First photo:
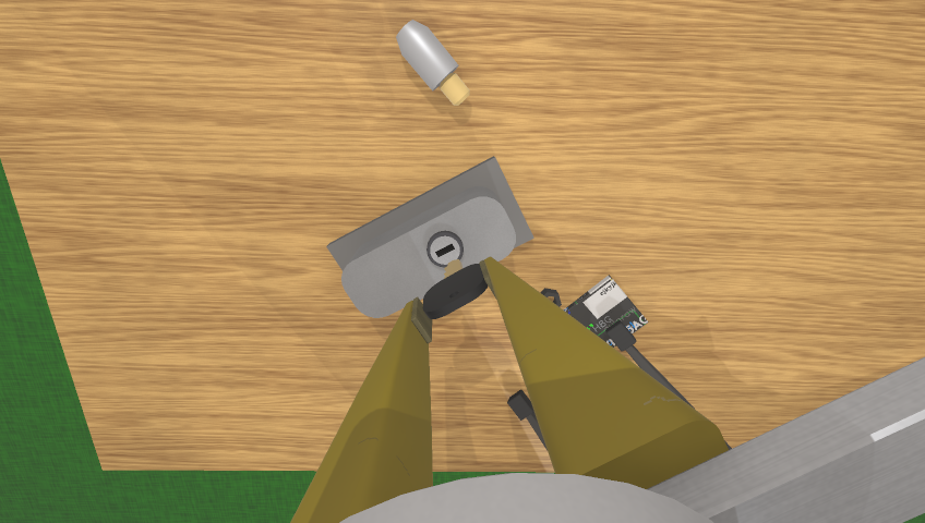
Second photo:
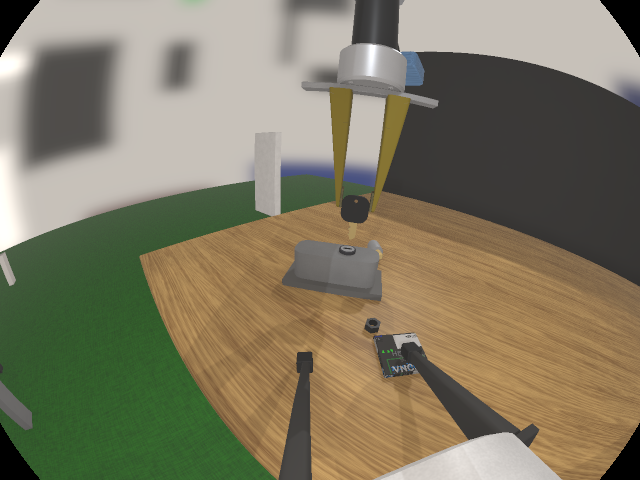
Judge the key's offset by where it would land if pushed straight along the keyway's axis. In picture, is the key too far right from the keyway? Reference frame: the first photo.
Yes

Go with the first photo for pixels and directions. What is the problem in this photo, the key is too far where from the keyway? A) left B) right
B

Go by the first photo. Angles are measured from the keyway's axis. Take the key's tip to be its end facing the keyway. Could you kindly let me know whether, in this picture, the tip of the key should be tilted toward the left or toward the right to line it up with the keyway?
The tip should be tilted toward the right.

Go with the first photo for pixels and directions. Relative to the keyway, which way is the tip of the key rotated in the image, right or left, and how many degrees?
Left, 2 degrees

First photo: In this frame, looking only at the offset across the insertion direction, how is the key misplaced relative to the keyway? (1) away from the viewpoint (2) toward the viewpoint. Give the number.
1

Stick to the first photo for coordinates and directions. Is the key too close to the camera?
No.
